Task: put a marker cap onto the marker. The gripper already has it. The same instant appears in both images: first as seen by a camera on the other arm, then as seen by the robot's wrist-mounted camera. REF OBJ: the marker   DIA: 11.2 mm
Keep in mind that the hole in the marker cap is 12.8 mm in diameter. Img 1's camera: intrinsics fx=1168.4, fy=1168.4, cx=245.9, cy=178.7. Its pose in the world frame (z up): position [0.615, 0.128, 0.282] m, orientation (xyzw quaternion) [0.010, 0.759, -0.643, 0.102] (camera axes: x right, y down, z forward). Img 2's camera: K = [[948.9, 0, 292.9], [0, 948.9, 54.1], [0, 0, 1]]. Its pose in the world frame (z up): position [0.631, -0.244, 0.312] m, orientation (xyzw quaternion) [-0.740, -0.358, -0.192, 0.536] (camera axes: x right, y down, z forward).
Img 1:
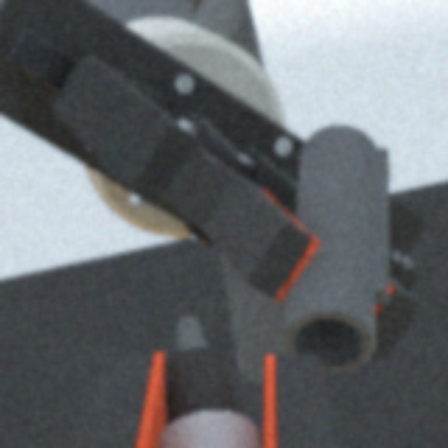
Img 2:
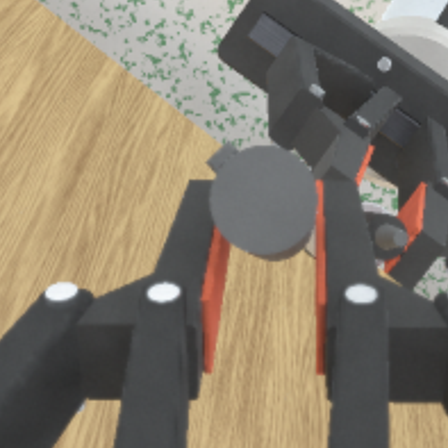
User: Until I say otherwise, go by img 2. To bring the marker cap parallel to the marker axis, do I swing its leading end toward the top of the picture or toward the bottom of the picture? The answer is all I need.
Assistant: up

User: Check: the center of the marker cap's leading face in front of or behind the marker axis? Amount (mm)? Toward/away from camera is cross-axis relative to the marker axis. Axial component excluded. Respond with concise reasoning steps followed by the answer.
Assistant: Img 2: leading end at (274, 220), marker at (401, 238)
Img 1: leading end at (329, 343), marker at (188, 322)
Let g be the gap along the axis, d the offset away from img 2's camera, and s the offset downward in img 2
s ≈ -1.4 mm
In img 2 it looks -25.8 mm out along the axis: 0.36 g + 0.93 d + 0.01 s = -25.8
In img 1 it looks -7.7 mm out along the axis: 0.79 g + 0.36 d - 0.5 s = -7.7
Solving: g = 2.4 mm, d = -28.7 mm
So: in front, 28.7 mm

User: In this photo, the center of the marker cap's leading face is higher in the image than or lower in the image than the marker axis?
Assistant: higher

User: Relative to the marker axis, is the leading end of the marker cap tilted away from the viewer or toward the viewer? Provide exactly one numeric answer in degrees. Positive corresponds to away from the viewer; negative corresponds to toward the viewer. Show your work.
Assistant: Leading end at (274, 220)
50 mm back along its center line: (264, 201)
If it were straight, that would be at (349, 225)
The difference has a component of 82.8 px toward the viewer
At about 6.3 px/mm, that's 82.8 / 6.3 = 13.1 mm
Its back end leans asin(13.1 / 50) = 15° that way, so its leading end points away from the viewer
So: 15
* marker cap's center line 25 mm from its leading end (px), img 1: (334, 247)
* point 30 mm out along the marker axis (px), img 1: (168, 193)
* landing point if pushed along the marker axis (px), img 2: (272, 220)
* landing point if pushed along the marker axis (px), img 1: (331, 353)

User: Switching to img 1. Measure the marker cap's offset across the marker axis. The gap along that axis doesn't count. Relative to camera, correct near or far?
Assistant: Near

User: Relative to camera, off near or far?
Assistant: Far
